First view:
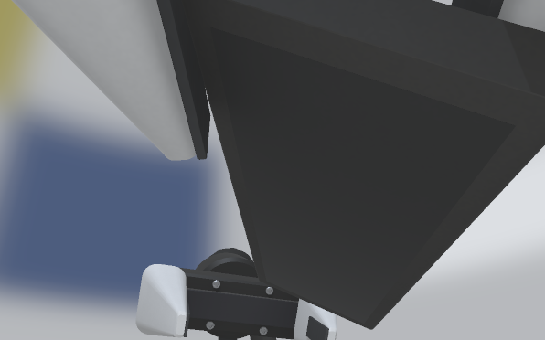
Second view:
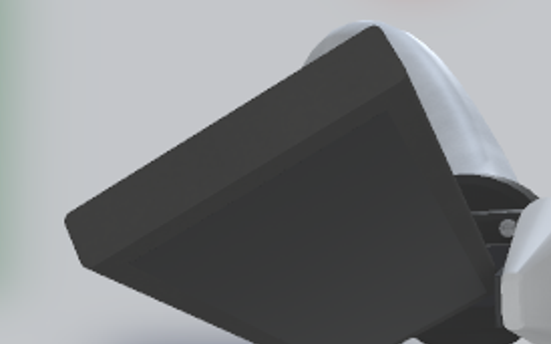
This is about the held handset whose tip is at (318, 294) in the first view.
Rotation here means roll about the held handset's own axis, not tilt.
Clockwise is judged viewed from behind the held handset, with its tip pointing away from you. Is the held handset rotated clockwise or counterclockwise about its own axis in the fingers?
clockwise

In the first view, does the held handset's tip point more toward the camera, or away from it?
away

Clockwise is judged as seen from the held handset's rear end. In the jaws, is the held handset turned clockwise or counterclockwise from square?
clockwise

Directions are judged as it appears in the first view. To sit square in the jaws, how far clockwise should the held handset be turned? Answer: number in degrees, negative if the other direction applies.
-28
